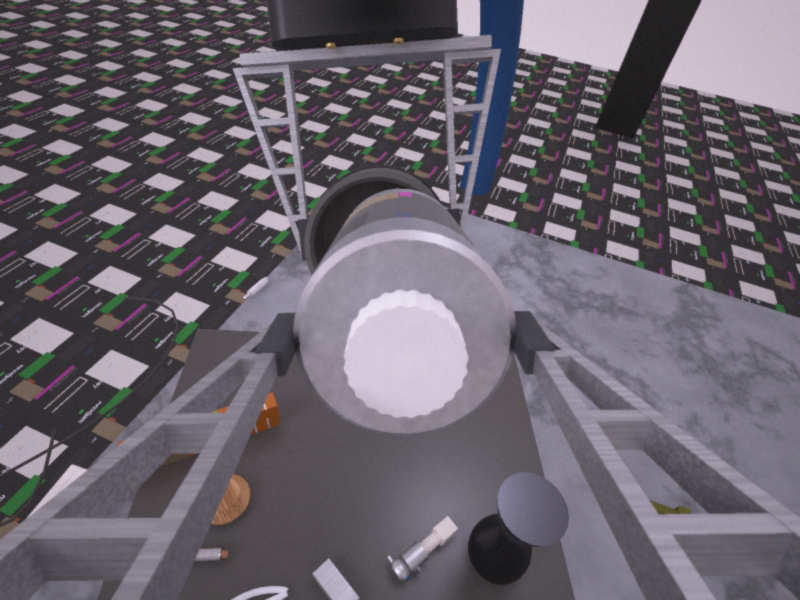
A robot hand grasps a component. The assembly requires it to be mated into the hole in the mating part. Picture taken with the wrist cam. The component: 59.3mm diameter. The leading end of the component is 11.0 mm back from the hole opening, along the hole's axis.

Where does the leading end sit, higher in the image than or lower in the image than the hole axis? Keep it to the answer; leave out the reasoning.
Higher
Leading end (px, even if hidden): (400, 249)
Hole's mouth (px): (379, 248)
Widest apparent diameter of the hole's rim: 131 px
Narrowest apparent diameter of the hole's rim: 127 px
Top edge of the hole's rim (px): (378, 181)
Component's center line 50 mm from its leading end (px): (401, 277)
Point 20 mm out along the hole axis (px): (377, 257)
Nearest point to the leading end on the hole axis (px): (378, 253)
